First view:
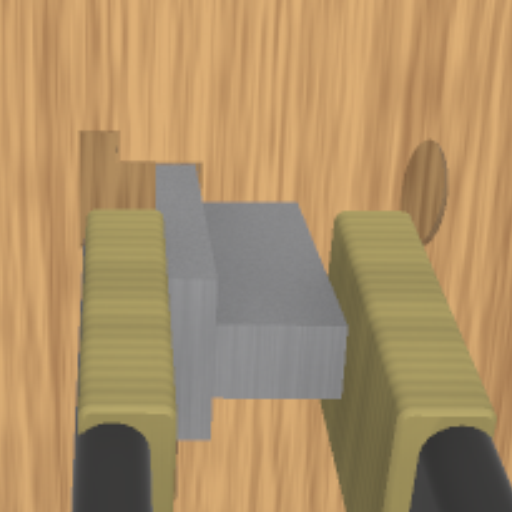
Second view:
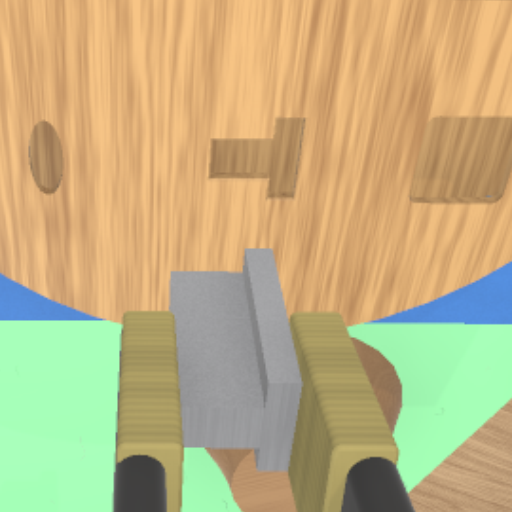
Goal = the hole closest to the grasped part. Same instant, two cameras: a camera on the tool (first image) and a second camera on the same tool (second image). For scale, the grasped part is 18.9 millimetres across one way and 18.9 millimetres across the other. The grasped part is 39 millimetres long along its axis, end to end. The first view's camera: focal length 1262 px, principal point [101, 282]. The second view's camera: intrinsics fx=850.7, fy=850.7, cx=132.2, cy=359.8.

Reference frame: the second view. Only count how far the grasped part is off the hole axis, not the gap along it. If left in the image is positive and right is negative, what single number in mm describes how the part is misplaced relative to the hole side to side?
+11.5 mm

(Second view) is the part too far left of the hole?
yes

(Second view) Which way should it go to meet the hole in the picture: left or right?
Right

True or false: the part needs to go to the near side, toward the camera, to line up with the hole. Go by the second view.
True

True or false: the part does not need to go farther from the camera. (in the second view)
True

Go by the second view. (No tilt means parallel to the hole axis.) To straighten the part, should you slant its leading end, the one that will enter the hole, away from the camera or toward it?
toward

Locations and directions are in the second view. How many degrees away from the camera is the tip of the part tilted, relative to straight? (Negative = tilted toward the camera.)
3°
